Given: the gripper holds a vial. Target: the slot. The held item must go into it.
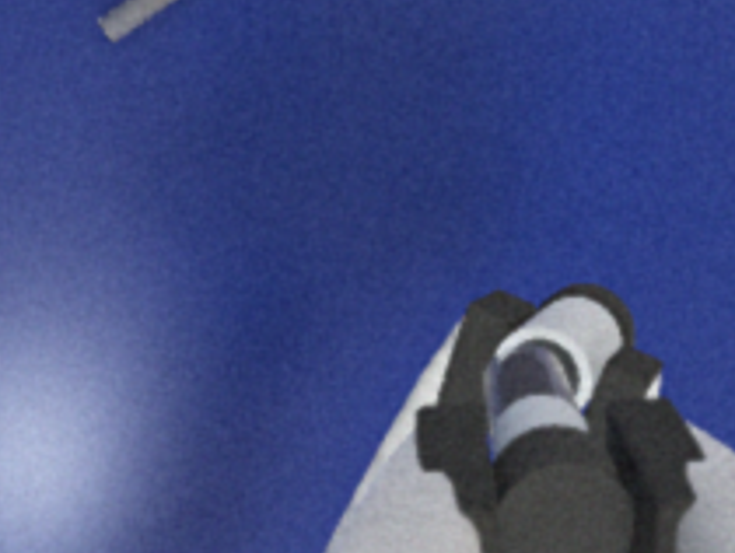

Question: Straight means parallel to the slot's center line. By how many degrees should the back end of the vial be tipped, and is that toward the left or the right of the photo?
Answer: 22°, toward the left.
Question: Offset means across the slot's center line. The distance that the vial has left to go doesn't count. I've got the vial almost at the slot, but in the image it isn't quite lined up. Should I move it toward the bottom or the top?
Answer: bottom
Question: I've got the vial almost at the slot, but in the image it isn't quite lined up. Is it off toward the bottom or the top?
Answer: top
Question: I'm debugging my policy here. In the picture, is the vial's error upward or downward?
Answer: Upward
